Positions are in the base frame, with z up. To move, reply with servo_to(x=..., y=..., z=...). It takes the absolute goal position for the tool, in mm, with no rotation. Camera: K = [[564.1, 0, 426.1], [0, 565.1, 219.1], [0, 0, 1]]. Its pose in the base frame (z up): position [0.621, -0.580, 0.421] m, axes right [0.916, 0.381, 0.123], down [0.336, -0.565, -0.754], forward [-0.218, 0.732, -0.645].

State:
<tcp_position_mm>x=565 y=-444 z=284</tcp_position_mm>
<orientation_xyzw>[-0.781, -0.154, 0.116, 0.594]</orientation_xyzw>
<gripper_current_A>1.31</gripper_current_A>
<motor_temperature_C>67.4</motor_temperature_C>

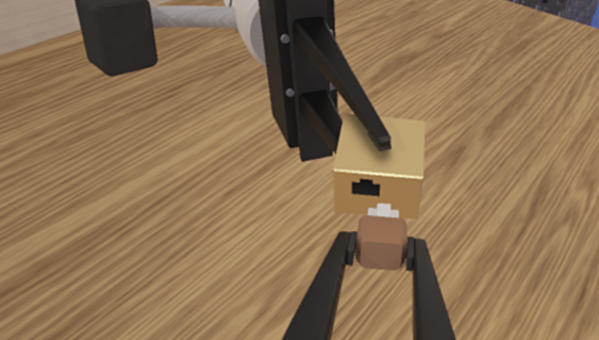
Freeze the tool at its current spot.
servo_to(x=565, y=-444, z=284)
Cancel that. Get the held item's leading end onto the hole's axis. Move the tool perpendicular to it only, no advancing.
servo_to(x=557, y=-447, z=274)
